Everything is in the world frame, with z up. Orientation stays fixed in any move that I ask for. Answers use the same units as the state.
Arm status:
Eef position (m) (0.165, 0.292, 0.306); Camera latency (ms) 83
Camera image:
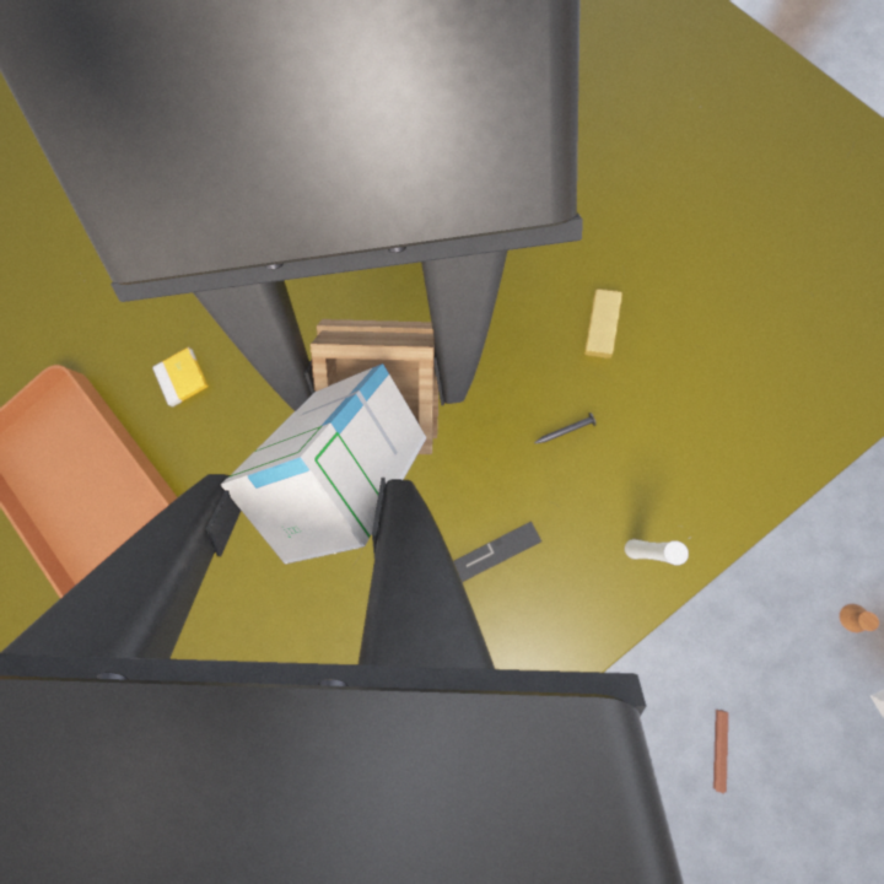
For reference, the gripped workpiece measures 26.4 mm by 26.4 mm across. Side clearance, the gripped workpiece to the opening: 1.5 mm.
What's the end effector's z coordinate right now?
0.306 m

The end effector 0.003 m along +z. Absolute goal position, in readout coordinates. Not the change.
(0.165, 0.292, 0.309)
